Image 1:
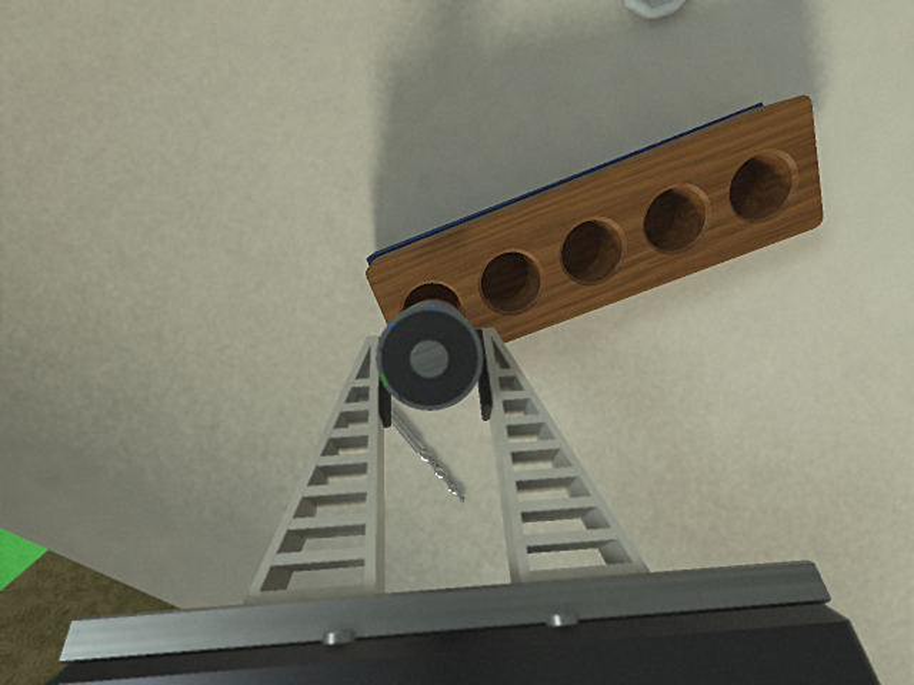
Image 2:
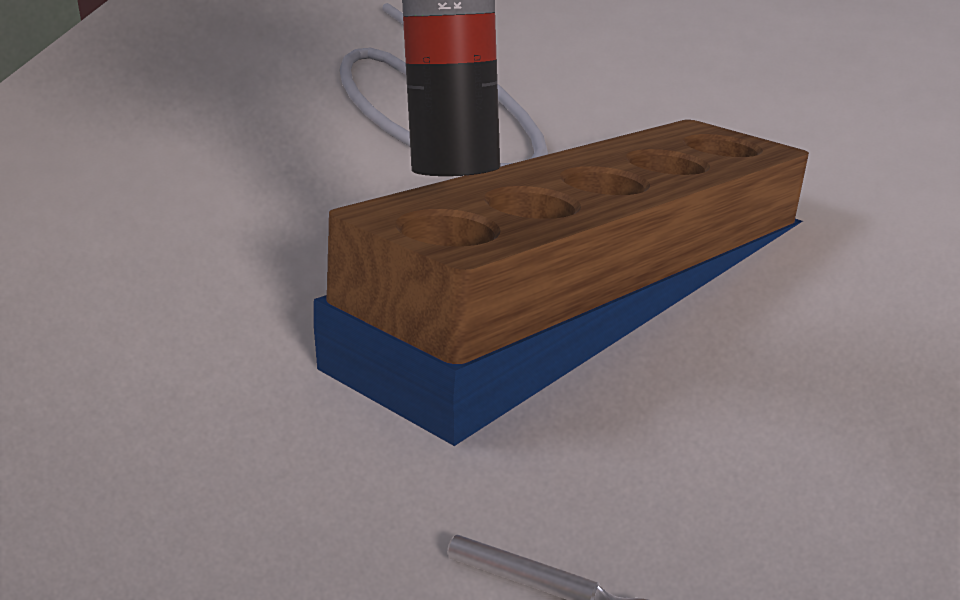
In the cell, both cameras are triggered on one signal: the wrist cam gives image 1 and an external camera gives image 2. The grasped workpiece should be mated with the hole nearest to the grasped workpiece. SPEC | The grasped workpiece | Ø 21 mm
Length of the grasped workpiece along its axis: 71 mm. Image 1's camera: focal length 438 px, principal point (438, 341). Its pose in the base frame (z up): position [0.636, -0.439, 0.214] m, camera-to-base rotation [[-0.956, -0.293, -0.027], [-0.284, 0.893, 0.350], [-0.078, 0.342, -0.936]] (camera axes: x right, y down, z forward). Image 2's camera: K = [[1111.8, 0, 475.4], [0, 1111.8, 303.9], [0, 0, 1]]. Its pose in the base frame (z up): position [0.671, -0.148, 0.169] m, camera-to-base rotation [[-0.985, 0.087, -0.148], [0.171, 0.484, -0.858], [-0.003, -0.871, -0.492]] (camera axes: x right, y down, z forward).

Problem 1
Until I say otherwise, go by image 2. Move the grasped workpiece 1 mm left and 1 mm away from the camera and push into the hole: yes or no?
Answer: No. Tilt the grasped workpiece's tail end 7° right and 9° toward the camera, pivoting on its tip. Then make that move, and slide it straight in.
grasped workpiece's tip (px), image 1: (434, 327)
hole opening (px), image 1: (432, 313)
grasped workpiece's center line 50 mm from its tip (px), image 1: (431, 345)
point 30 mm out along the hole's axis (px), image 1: (434, 335)
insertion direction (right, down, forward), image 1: [-0.04, -0.30, 0.95]
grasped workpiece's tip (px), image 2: (455, 169)
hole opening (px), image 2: (447, 226)
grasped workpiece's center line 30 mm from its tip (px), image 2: (450, 39)
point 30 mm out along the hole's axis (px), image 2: (457, 105)
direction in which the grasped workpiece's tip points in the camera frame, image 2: [0.04, 0.96, 0.27]
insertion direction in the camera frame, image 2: [-0.08, 0.91, 0.41]
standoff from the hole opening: 15 mm
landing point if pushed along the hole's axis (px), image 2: (451, 229)
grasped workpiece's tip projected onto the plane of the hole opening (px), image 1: (432, 317)
